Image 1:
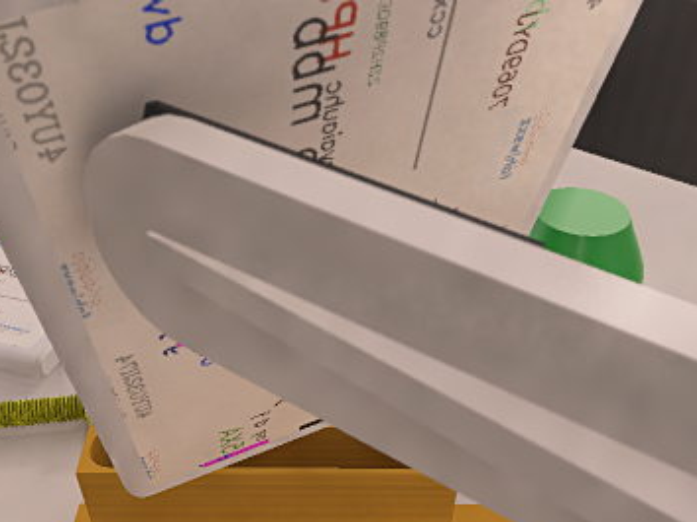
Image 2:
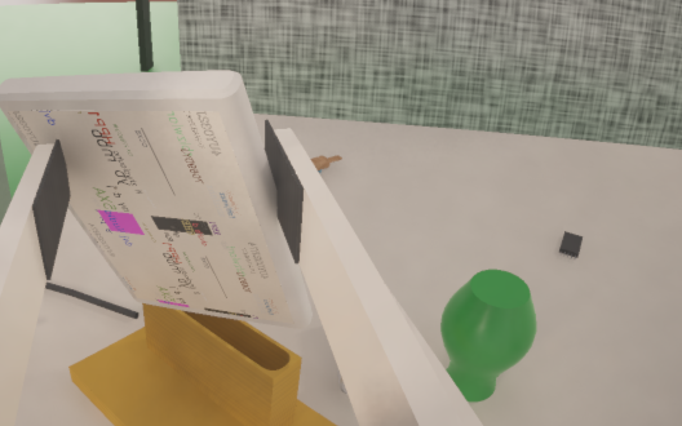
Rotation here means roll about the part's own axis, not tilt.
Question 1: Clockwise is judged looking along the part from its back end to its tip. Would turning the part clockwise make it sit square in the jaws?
no

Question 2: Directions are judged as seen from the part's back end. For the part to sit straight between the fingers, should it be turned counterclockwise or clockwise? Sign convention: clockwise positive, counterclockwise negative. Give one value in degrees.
-25

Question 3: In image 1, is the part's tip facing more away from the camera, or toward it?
away
